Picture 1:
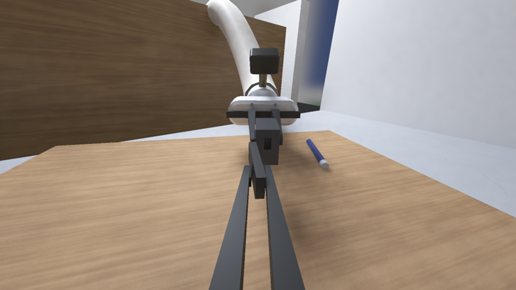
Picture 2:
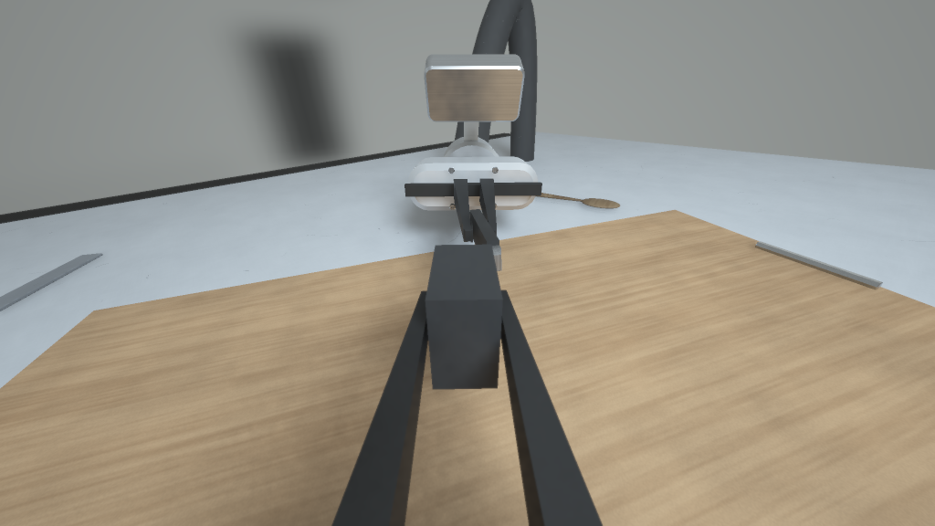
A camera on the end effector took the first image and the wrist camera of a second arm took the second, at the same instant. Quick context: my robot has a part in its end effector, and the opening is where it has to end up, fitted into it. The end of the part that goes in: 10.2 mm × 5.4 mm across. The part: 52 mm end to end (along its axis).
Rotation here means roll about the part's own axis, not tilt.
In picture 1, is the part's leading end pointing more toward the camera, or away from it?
away
